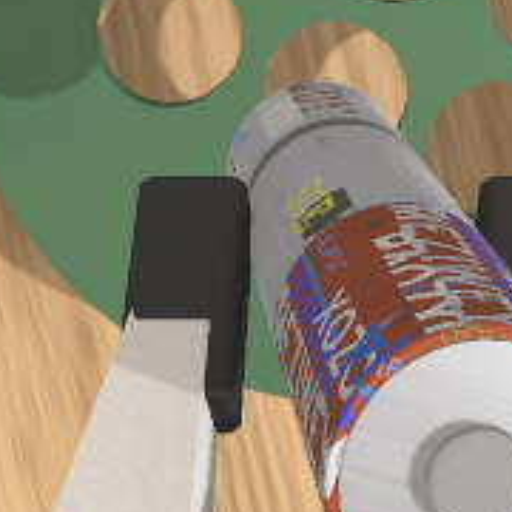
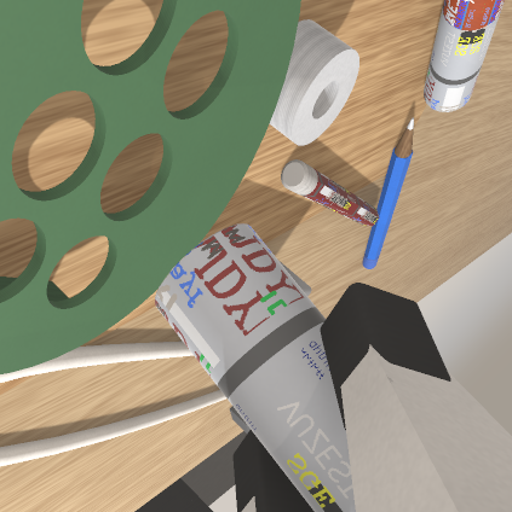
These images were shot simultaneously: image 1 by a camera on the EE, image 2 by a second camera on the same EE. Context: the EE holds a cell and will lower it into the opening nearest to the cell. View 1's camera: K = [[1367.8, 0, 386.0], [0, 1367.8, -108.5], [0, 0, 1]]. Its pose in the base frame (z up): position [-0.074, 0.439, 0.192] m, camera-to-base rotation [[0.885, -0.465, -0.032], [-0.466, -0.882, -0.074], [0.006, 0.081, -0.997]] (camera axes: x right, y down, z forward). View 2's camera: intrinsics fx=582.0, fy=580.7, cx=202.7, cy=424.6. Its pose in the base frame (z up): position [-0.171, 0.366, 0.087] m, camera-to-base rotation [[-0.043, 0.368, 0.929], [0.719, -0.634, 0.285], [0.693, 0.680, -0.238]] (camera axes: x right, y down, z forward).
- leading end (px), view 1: [313, 165]
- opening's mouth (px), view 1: [333, 94]
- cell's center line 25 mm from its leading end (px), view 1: [355, 245]
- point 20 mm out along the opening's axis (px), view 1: [328, 133]
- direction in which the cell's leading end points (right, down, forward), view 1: [-0.20, -0.09, 0.98]
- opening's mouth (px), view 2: [61, 149]
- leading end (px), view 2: [202, 266]
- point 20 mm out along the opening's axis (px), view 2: [142, 221]
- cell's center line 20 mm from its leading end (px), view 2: [284, 370]
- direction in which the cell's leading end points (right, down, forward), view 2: [-0.60, -0.79, 0.11]
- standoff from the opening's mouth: 33.0 mm
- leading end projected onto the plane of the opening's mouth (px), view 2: [62, 143]
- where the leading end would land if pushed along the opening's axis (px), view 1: [325, 93]
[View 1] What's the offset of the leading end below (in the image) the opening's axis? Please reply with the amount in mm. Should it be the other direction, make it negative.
0.0
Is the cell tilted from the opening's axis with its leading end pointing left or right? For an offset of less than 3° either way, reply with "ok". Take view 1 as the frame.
left
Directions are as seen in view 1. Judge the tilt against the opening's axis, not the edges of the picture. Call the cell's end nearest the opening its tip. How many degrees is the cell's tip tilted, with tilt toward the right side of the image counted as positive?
-11°
